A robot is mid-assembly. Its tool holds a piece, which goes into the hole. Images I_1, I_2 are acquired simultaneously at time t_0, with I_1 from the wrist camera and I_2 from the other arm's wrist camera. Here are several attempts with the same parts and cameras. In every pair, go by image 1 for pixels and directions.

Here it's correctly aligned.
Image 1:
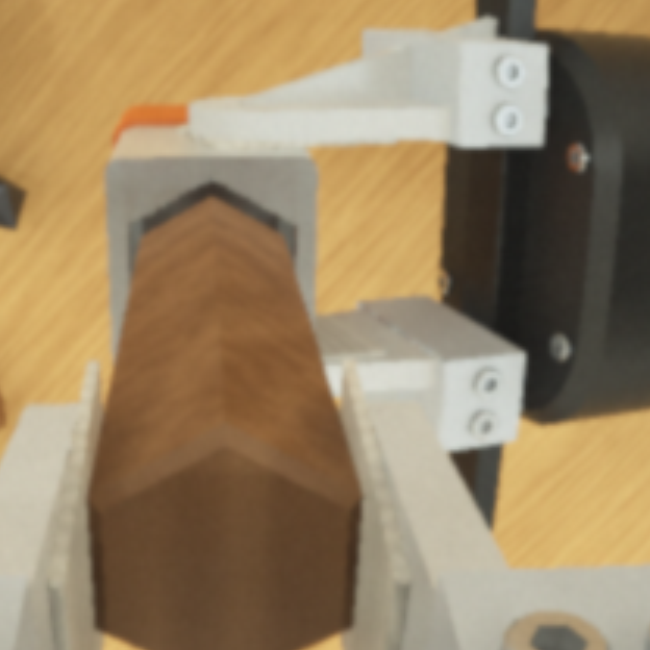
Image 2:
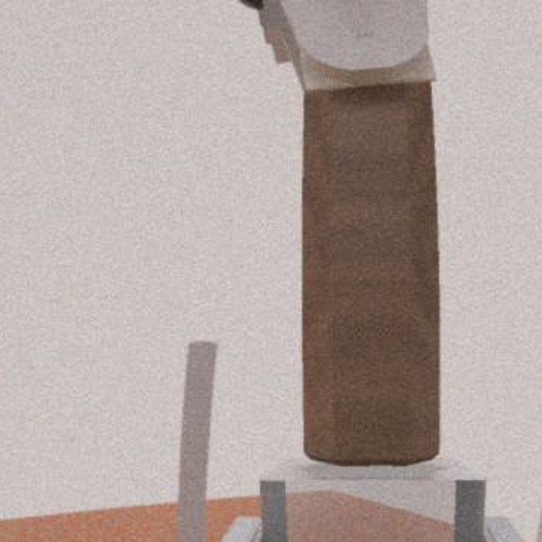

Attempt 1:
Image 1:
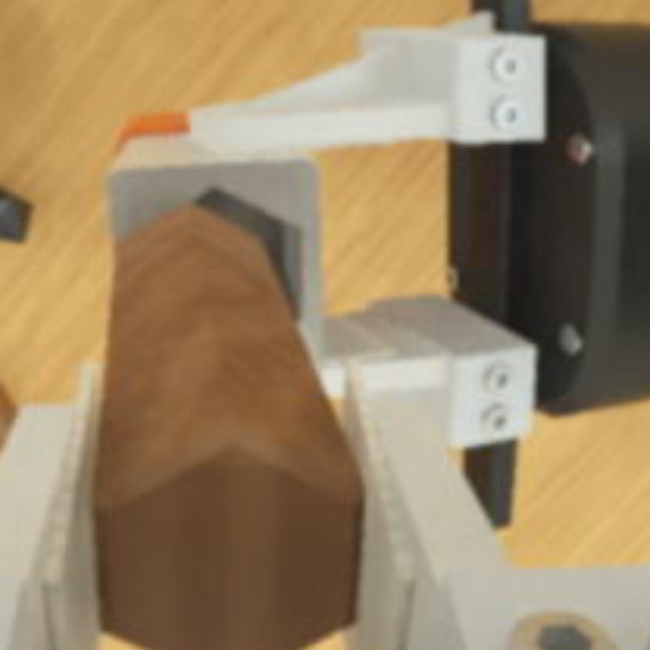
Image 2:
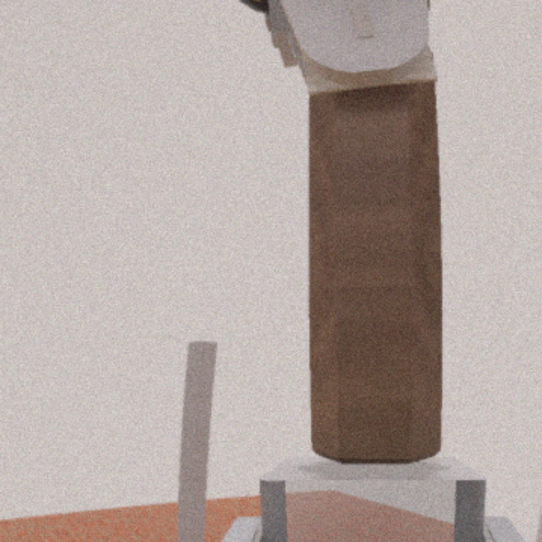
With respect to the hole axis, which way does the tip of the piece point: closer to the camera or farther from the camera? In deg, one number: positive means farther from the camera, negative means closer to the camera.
0
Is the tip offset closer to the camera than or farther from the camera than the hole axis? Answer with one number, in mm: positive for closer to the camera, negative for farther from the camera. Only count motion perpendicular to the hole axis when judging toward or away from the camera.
1
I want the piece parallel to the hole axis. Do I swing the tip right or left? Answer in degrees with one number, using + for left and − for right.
-3
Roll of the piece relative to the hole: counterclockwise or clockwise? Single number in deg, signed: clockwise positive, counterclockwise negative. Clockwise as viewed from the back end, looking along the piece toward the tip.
3
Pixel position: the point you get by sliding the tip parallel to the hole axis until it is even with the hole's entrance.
[188, 274]
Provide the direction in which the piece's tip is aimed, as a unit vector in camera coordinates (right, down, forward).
[-0.02, -0.41, 0.91]

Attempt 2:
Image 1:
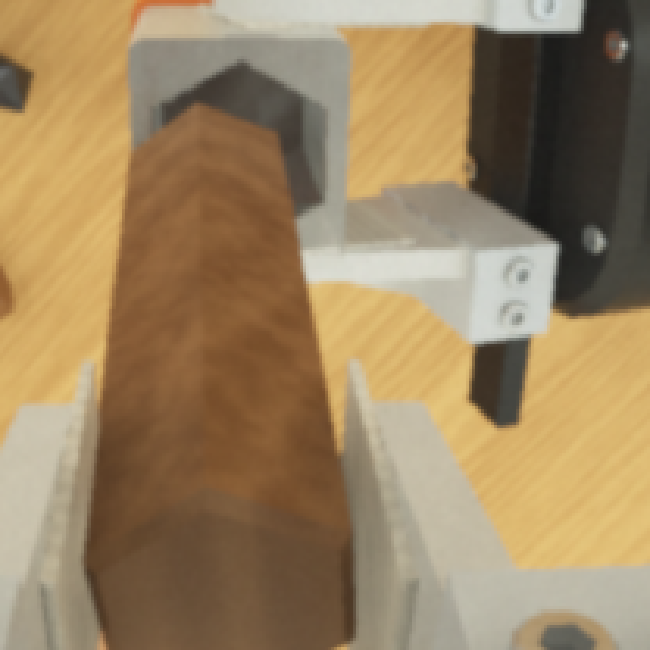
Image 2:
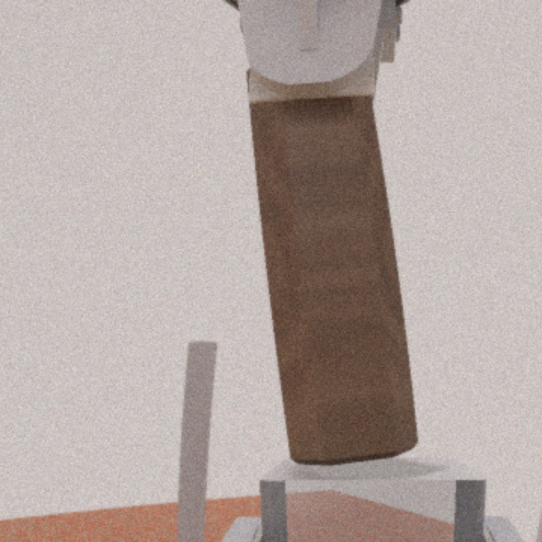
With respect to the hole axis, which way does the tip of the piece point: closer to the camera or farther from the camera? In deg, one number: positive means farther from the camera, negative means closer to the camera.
-6
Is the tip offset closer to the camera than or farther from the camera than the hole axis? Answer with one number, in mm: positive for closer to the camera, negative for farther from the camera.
-3
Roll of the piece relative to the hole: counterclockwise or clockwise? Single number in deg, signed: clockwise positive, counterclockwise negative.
-7
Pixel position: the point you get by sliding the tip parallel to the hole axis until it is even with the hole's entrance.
[209, 175]
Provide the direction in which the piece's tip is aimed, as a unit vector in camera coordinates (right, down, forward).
[0.02, -0.61, 0.80]
